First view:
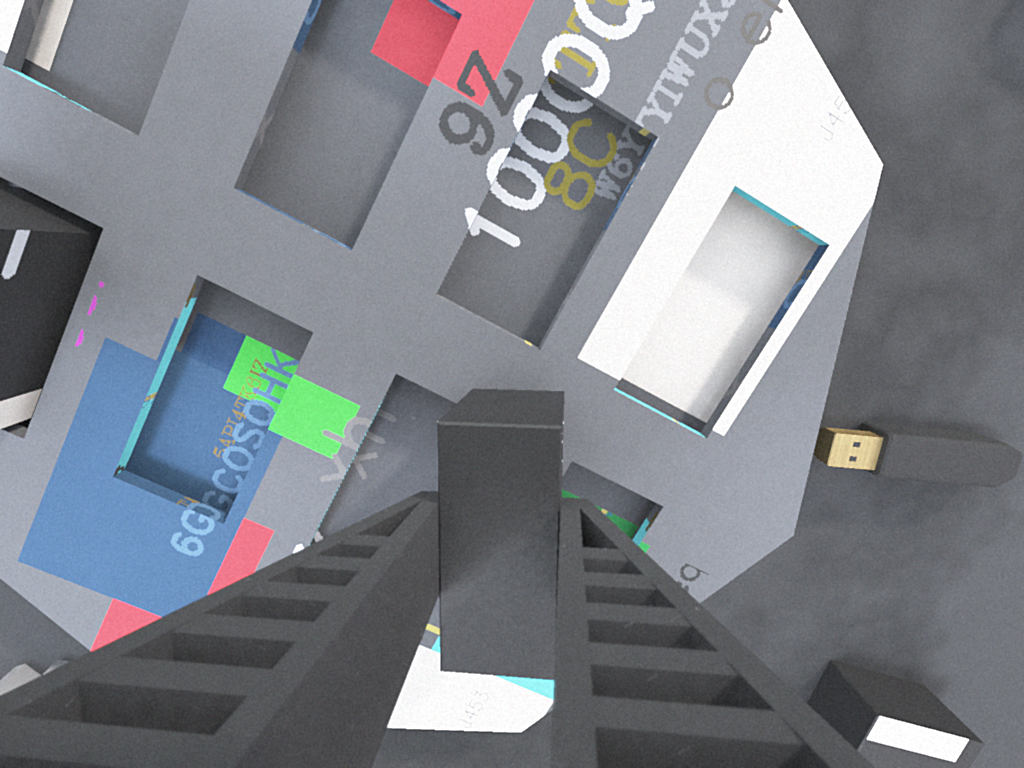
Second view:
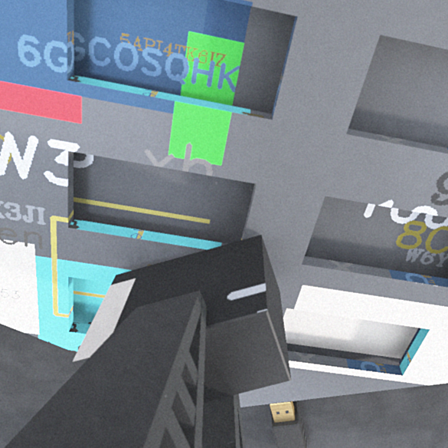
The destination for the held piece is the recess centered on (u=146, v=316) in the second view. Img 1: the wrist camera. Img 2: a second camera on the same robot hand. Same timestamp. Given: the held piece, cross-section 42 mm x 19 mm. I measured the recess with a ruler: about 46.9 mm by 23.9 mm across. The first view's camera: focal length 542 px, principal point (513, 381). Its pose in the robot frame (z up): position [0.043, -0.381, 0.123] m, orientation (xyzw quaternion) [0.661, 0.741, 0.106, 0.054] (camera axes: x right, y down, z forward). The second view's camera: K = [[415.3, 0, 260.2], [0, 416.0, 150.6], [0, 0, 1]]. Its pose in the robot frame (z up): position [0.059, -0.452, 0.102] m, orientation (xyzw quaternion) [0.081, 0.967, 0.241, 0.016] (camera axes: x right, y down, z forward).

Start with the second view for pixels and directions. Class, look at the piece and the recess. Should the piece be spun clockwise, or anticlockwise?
clockwise
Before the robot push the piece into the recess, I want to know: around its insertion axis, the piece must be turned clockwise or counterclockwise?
Clockwise
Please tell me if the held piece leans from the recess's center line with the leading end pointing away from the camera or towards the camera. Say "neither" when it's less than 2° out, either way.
Away
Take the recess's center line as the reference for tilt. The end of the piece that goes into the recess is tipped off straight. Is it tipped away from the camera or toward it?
away
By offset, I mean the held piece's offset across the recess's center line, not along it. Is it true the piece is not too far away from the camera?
Yes
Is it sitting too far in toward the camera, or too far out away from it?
Too far in toward the camera
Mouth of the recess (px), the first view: (566, 569)
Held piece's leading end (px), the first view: (517, 486)
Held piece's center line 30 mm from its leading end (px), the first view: (499, 551)
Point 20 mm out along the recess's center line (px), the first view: (582, 627)
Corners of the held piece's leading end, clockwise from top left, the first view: (472, 388), (564, 390), (559, 581), (472, 576)
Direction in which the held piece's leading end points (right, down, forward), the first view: [0.10, -0.15, 0.98]
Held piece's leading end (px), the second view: (199, 282)
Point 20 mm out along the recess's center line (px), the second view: (128, 378)
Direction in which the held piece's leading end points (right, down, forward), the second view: [-0.04, -0.31, 0.95]
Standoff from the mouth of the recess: 3 mm
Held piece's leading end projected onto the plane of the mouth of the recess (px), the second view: (200, 274)
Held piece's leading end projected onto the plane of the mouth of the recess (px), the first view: (516, 480)
